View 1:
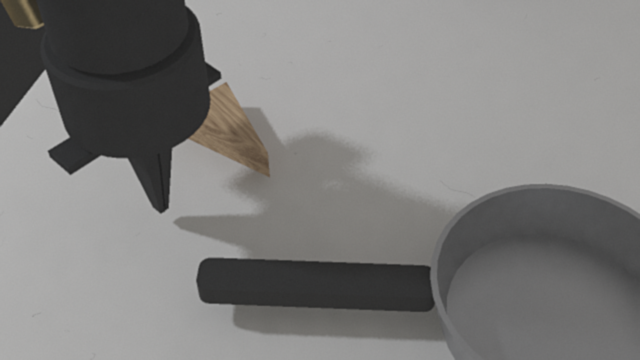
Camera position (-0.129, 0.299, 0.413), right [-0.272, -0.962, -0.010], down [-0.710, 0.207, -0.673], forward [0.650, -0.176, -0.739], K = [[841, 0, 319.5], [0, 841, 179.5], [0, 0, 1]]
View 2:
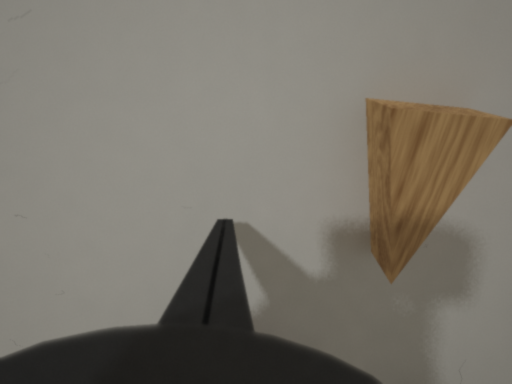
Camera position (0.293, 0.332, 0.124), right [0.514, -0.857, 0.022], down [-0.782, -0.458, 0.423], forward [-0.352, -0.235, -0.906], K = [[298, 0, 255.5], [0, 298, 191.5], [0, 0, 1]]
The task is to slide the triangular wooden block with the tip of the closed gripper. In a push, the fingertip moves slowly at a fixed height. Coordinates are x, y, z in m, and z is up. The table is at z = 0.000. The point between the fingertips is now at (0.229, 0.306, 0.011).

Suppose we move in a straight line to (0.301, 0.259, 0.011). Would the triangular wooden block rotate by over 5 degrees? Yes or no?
Yes

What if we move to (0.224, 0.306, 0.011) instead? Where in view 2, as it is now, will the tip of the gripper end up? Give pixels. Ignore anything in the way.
(220, 234)

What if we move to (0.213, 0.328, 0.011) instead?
(162, 230)
